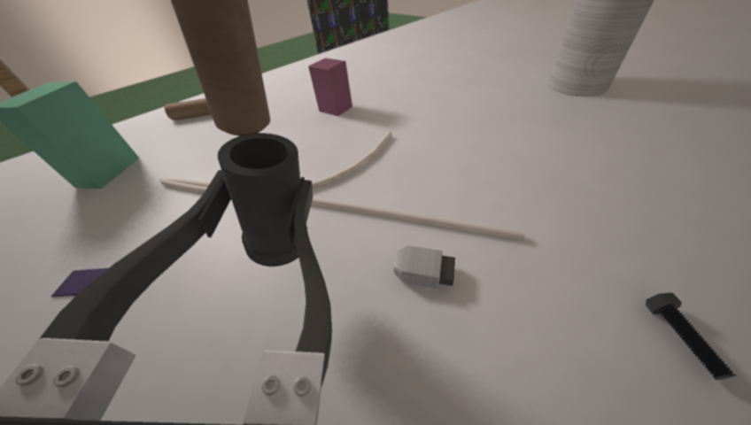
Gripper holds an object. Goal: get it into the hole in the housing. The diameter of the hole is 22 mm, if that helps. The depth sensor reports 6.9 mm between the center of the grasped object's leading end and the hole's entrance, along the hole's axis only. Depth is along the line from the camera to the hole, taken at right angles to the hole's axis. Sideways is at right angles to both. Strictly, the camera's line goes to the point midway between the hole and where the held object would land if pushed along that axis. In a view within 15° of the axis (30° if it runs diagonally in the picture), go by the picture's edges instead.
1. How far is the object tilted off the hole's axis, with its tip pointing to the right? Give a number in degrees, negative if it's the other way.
+2

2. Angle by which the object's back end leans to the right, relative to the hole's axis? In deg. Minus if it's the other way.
-2

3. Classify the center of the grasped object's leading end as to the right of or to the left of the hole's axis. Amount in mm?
left, 3.3 mm

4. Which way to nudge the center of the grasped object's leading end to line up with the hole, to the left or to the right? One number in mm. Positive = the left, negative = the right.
-3.3

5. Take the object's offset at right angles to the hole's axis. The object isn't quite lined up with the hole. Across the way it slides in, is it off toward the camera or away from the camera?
away

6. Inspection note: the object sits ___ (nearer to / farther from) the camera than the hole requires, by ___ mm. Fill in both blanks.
Farther from, 10.2 mm
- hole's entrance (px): (259, 152)
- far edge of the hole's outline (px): (256, 138)
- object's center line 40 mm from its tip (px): (211, 3)
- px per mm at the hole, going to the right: 2.7
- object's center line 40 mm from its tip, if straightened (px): (216, 3)
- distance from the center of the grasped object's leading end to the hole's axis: 10.7 mm
